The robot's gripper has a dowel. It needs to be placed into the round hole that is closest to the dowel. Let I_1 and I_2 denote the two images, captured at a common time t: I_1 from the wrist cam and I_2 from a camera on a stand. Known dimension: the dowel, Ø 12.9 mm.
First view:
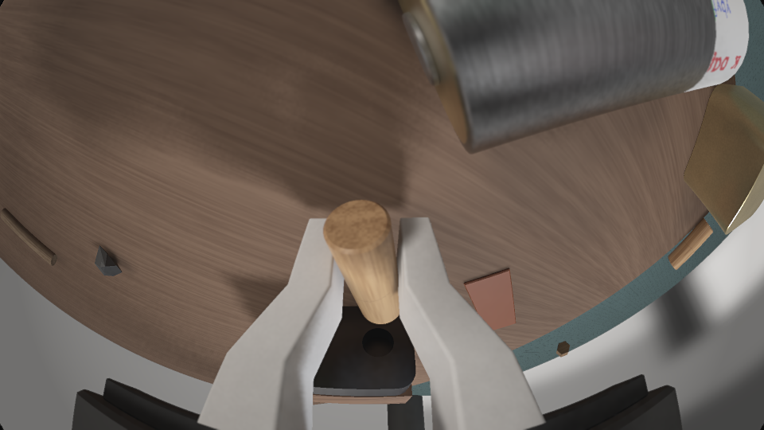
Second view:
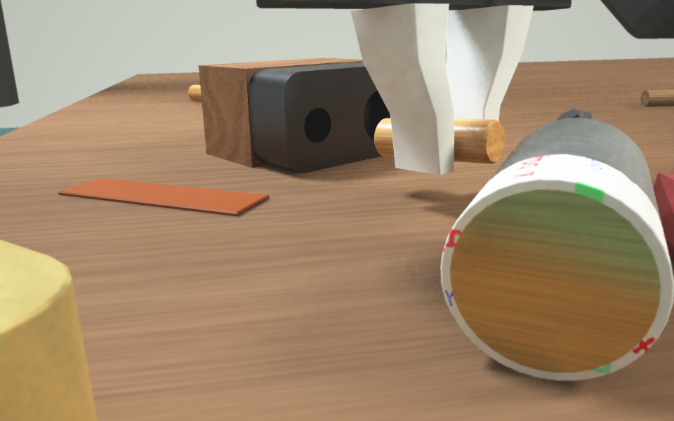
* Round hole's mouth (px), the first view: (378, 342)
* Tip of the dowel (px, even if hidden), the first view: (381, 305)
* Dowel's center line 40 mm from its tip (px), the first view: (356, 224)
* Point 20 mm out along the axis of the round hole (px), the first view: (377, 325)
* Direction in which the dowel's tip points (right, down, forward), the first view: [0.12, 0.65, 0.75]
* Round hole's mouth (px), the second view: (317, 125)
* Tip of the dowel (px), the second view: (384, 137)
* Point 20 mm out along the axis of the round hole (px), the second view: (352, 131)
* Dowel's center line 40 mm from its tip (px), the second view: (494, 141)
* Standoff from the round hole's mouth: 37.6 mm
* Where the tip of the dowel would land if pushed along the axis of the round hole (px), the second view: (315, 125)
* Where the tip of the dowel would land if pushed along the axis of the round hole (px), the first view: (381, 342)

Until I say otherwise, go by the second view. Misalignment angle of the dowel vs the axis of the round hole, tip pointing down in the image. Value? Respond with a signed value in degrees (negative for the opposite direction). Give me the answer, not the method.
6

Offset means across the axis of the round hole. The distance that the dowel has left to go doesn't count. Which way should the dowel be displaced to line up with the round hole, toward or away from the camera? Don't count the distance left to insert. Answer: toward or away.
away

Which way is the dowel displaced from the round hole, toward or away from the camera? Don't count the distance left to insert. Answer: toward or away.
toward

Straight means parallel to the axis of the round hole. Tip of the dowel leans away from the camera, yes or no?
No

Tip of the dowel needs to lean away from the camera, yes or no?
Yes

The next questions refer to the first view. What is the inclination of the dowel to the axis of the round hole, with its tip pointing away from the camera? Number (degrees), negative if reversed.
5

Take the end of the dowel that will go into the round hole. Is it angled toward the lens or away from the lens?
Away from the lens

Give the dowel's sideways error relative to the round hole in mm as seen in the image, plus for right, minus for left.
+1.3 mm

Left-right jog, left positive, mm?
1.3 mm
